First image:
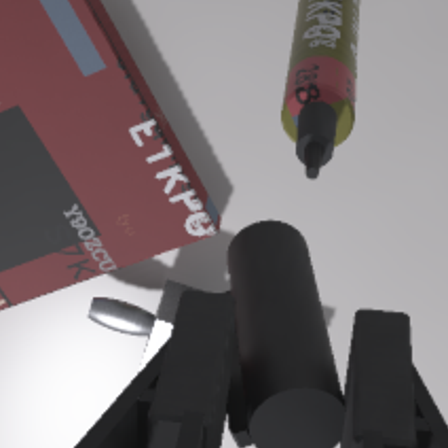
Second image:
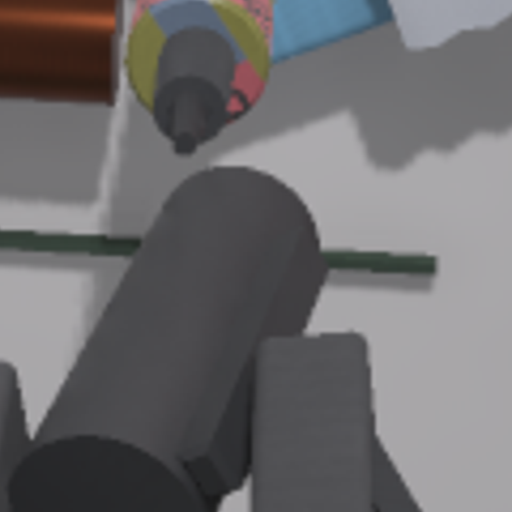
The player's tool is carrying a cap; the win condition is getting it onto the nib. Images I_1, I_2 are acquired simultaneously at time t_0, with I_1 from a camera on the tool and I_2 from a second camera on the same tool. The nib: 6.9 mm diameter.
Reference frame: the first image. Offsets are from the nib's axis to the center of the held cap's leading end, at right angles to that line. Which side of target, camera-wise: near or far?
Far.
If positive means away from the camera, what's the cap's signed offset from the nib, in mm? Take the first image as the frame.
+1.3 mm
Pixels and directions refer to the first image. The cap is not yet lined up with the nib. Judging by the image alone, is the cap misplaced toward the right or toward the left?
Toward the left
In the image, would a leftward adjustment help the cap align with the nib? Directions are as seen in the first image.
No
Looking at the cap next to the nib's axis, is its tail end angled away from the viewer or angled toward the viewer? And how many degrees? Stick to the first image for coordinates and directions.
Toward, 1°
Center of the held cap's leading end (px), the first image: (267, 254)
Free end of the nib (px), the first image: (312, 173)
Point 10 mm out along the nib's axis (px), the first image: (308, 206)
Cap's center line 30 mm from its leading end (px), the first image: (291, 387)
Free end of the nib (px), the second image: (184, 144)
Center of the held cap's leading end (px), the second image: (238, 240)
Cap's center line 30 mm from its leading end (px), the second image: (133, 458)
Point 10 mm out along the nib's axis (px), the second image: (177, 193)
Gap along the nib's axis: 22.4 mm
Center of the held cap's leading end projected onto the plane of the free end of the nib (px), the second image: (248, 125)
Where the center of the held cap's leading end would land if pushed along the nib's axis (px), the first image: (278, 176)
